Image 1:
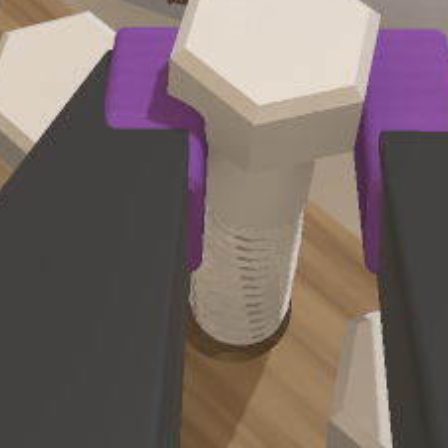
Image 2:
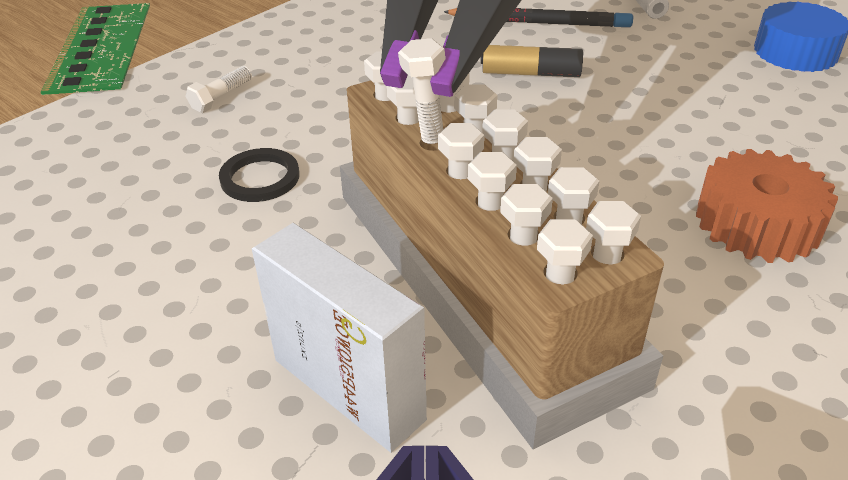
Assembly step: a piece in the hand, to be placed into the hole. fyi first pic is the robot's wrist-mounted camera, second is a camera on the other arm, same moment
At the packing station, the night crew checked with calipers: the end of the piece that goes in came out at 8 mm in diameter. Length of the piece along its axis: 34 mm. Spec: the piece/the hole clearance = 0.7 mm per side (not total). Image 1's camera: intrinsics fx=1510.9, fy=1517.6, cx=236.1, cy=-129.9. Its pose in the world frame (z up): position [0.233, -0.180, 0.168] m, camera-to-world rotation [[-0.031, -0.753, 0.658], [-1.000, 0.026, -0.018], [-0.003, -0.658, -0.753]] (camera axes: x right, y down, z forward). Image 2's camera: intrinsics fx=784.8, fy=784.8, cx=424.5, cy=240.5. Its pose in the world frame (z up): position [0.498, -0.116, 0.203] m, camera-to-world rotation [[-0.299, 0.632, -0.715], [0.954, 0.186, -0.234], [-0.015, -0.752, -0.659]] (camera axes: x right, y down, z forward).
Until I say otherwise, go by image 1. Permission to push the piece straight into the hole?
No. Swing the piece's tail end 5° to the left and 4° nearer to the camera, pivoting on its bottom. Shift the piece 1 mm further from the camera. Then push it straight in.
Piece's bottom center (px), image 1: (238, 302)
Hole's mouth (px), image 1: (233, 306)
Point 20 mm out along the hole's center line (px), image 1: (232, 181)
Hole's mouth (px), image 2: (433, 142)
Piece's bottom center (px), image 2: (432, 137)
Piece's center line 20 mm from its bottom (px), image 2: (425, 86)
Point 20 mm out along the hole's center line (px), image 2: (432, 90)
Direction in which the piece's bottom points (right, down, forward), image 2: [0.11, 0.71, 0.69]
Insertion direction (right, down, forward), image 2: [0.02, 0.75, 0.66]
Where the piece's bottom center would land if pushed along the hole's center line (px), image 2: (432, 141)
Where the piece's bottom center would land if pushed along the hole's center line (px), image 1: (238, 312)

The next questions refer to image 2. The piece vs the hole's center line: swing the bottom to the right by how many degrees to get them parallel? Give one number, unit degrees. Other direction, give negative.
-6

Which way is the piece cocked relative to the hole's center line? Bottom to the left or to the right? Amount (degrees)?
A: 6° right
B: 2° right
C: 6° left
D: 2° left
A
